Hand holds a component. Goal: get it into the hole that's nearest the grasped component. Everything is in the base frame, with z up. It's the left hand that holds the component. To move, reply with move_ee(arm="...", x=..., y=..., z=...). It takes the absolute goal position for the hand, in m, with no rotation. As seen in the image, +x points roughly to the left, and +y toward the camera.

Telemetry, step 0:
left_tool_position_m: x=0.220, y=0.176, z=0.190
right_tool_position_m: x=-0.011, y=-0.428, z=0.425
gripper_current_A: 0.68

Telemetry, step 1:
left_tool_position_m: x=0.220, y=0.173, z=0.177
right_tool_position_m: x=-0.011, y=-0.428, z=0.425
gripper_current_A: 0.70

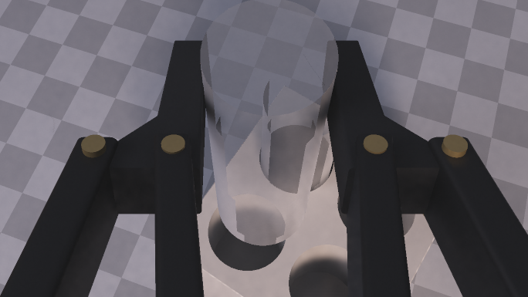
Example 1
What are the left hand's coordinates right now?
x=0.220, y=0.173, z=0.177
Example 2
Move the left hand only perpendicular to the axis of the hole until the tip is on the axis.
move_ee(arm="left", x=0.225, y=0.170, z=0.177)
